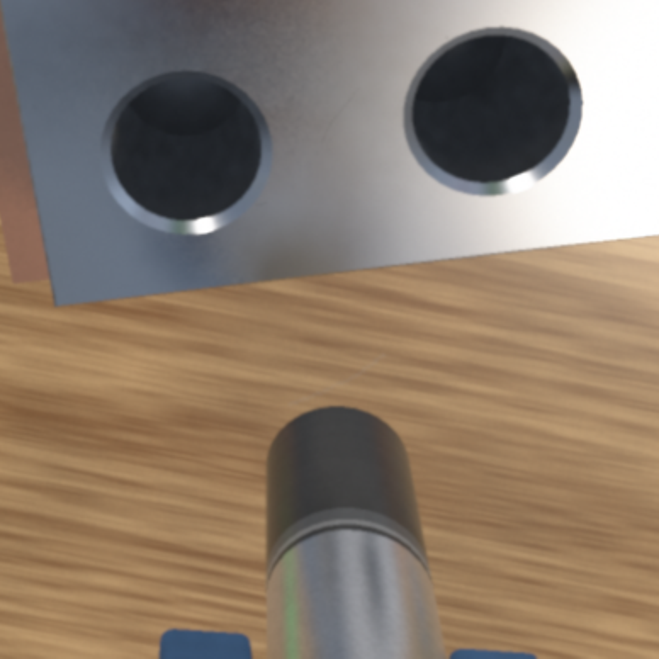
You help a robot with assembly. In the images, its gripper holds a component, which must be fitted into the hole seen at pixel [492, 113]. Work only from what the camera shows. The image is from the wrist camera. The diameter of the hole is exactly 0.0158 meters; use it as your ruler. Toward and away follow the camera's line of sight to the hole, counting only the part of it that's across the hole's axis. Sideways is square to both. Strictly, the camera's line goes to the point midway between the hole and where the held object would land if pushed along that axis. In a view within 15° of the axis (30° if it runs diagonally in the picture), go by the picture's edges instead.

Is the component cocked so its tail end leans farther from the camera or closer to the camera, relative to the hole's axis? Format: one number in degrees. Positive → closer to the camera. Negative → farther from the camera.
1.4
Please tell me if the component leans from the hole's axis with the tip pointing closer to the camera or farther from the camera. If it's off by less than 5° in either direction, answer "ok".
ok
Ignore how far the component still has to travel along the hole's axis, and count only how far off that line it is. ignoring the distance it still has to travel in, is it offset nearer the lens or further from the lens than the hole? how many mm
further from the lens, 25.2 mm
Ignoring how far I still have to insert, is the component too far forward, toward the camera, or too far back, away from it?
It's too far back.
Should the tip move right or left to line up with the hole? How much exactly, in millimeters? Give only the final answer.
Right, 27.2 mm
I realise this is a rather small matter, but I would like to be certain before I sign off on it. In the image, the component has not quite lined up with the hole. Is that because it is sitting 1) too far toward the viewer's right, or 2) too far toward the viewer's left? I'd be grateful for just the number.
2
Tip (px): (337, 467)
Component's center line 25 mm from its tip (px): (352, 623)
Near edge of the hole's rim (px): (467, 43)
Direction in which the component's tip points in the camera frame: [0.13, -0.31, 0.94]
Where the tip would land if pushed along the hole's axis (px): (325, 407)
